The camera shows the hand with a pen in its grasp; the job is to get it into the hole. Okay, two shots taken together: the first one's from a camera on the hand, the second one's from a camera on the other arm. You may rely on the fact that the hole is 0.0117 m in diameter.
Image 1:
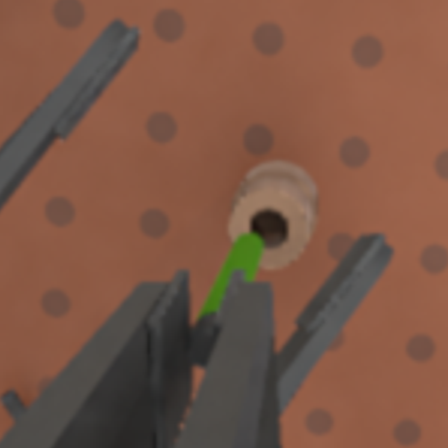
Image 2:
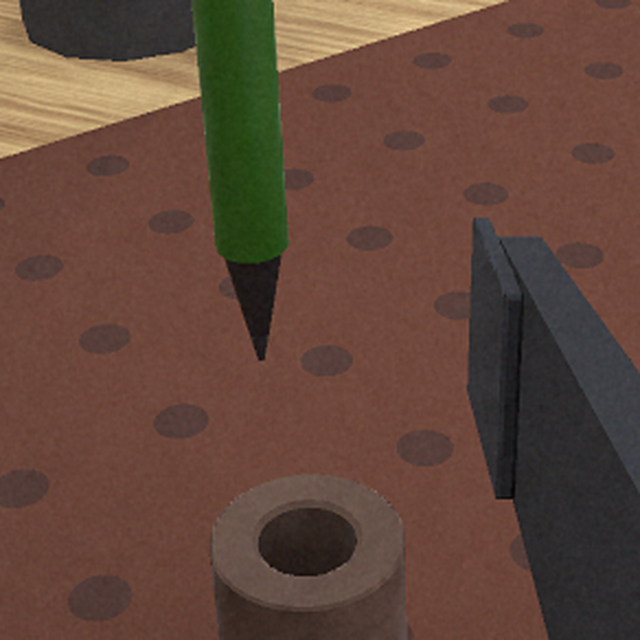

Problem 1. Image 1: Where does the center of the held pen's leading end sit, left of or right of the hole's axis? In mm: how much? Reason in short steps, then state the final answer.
Leading end at (252, 237), hole at (268, 230)
Gap along the axis ≈ 25.4 mm
Pushed straight in, it lands at (260, 219)
Its miss has a component of 8.4 px left
Scale that way ≈ 3.48 px/mm
Offset = 8.4 / 3.48 = 2.4 mm
So: left, 2.4 mm
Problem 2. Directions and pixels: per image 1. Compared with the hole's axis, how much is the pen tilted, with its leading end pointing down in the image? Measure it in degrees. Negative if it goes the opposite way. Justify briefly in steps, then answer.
Leading end at (252, 237)
50 mm back along its center line: (235, 278)
If it were straight, that would be at (234, 283)
The difference has a component of 4.5 px up in the image
At about 4.54 px/mm, that's 4.5 / 4.54 = 1.0 mm
Its back end leans asin(1.0 / 50) = 1° that way, so its leading end points down in the image
So: +1
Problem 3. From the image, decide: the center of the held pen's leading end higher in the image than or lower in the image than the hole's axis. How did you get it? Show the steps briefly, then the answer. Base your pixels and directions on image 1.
Leading end at (252, 237), hole at (268, 230)
Gap along the axis ≈ 25.4 mm
Pushed straight in, it lands at (260, 219)
Its miss has a component of 10.8 px up in the image
Scale that way ≈ 3.47 px/mm
Offset = 10.8 / 3.47 = 3.1 mm
So: higher
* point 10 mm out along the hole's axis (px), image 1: (266, 237)
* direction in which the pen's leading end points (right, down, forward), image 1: [0.00, -0.28, 0.96]
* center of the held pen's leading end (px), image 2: (261, 358)
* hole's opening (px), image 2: (307, 536)
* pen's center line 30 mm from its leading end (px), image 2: (240, 103)
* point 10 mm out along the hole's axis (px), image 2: (303, 471)
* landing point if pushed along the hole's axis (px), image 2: (274, 532)
